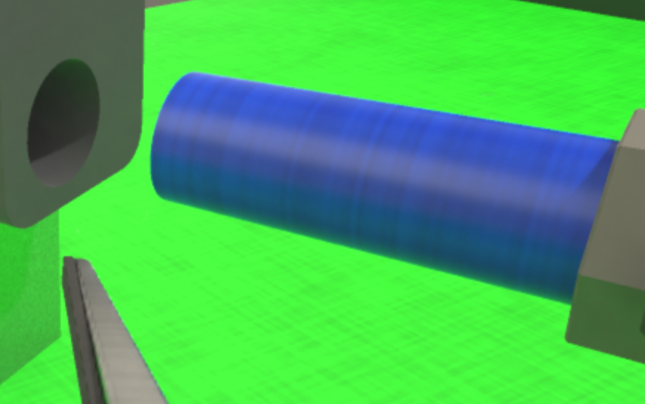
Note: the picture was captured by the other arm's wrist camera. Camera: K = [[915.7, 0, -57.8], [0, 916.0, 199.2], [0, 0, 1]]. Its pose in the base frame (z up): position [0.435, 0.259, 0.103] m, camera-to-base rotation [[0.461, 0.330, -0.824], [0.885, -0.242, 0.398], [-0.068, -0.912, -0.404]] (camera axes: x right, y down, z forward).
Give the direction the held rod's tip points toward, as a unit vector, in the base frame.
[-0.93, -0.37, 0.02]
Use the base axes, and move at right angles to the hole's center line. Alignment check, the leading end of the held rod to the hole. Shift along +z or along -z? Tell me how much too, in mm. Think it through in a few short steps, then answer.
Move toward the bottom of the picture ≈ 2.1 mm, along [0.14, -0.36, -0.92]
Move to the far side ≈ 0.6 mm, along [-0.34, 0.86, -0.39]
z: 2.1 × -0.92 + 0.6 × -0.39 = -2.2 mm
Answer: 2.2 mm -z
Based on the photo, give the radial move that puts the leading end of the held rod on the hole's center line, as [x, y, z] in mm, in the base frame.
[0.1, -0.2, -2.1]
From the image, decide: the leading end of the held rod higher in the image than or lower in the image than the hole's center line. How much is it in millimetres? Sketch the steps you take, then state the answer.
Tip at [182, 137], hole at [65, 123]
Gap along the axis ≈ 30.3 mm
Pushed straight in, it lands at [65, 114]
Its miss has a component of 8.7 px toward the top of the picture
Scale that way ≈ 4.22 px/mm
Offset = 8.7 / 4.22 = 2.1 mm
Answer: 2.1 mm higher
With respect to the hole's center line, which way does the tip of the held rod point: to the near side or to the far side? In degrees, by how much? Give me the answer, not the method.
1 deg to the near side
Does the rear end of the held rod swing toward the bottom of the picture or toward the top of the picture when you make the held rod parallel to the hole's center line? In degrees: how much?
1 deg up
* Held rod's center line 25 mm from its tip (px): [296, 161]
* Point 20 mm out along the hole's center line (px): [139, 138]
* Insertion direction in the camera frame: [-0.76, -0.22, 0.62]
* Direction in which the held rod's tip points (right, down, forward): [-0.76, -0.24, 0.61]
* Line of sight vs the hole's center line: 58 deg
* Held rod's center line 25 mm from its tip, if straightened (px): [296, 158]
